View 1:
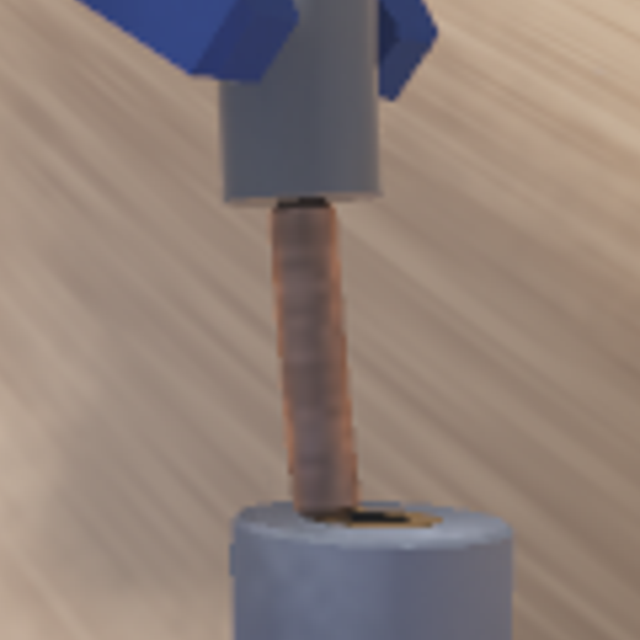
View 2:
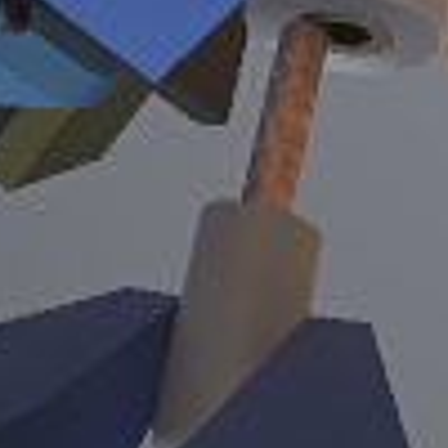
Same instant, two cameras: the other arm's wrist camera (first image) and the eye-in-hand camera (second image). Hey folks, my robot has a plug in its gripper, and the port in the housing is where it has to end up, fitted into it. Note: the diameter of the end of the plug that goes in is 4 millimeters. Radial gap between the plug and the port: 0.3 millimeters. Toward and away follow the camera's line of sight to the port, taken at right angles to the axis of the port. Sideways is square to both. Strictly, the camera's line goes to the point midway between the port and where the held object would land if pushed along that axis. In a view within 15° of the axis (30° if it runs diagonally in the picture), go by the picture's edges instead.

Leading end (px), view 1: [328, 515]
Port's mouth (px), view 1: [372, 518]
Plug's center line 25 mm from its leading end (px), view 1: [296, 78]
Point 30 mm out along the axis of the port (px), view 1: [399, 4]
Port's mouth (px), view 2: [343, 33]
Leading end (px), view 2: [307, 28]
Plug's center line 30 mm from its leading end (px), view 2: [231, 376]
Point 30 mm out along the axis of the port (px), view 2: [307, 394]
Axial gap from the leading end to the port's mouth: 0.3 mm
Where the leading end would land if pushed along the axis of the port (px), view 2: [307, 25]
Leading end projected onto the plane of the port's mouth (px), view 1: [327, 520]
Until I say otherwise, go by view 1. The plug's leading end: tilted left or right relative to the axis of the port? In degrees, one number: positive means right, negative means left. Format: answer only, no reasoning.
7
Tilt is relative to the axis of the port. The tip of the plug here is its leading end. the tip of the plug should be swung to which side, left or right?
left
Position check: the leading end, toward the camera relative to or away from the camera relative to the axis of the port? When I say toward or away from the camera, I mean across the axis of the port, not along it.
Toward
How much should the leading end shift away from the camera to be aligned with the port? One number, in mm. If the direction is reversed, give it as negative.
1.6
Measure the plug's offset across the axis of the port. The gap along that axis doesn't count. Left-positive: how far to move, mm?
-2.6 mm
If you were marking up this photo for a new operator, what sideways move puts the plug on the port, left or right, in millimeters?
Right, 2.6 mm
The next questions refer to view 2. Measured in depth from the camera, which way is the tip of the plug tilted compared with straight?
Away from the camera
